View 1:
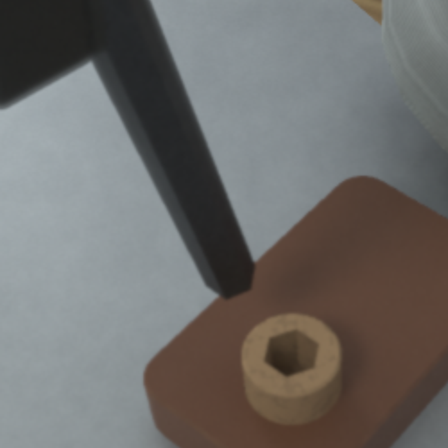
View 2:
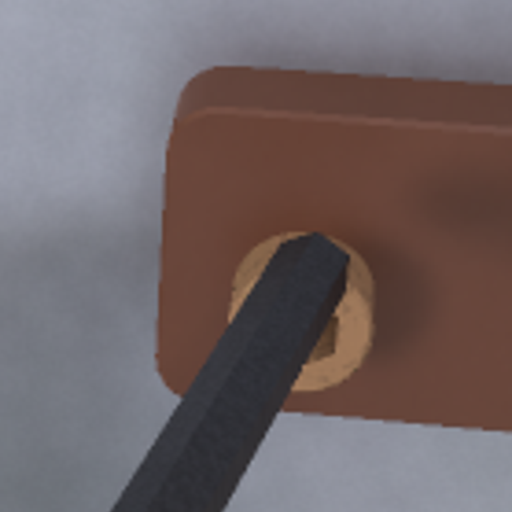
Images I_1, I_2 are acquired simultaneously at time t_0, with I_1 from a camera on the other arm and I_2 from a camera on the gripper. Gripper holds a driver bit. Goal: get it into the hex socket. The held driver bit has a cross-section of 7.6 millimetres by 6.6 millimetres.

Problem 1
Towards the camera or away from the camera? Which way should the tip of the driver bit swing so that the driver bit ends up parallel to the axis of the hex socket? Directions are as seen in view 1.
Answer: Towards
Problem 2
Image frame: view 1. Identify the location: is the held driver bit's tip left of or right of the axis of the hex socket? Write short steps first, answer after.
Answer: Tip at (231, 277), hex socket at (291, 352)
Gap along the axis ≈ 7.5 mm
Pushed straight in, it lands at (235, 308)
Its miss has a component of 52.2 px left
Scale that way ≈ 6.86 px/mm
Offset = 52.2 / 6.86 = 7.6 mm
So: Left
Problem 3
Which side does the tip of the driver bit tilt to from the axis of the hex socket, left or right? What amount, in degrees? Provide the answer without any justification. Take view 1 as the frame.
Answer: Right, 8°
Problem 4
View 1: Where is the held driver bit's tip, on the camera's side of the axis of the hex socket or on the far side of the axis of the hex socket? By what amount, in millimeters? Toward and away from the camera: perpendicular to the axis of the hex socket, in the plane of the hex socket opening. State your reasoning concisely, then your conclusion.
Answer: View 1: tip at (231, 277), hex socket at (291, 352)
View 2: tip at (315, 264), hex socket at (299, 332)
Let g be the gap along the axis, d the offset away from view 1's camera, and s the offset to the right in view 1
s ≈ -7.6 mm
In view 1 it looks 11.2 mm out along the axis: 0.56 g + 0.83 d + 0.04 s = 11.2
In view 2 it looks -6.5 mm out along the axis: 0.48 g - 0.62 d + 0.62 s = -6.5
Solving: g = 7.6 mm, d = 8.7 mm
So: Far side, 8.7 mm
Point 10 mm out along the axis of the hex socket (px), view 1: (289, 311)
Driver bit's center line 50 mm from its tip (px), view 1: (132, 59)
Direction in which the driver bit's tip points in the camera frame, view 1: [0.12, 0.37, 0.92]
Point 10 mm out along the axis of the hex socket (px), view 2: (295, 382)
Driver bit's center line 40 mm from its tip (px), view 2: (178, 494)
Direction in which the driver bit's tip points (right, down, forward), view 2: [0.39, -0.49, 0.78]
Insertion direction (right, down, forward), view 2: [0.17, -0.50, 0.85]
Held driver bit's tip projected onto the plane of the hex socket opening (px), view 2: (317, 229)
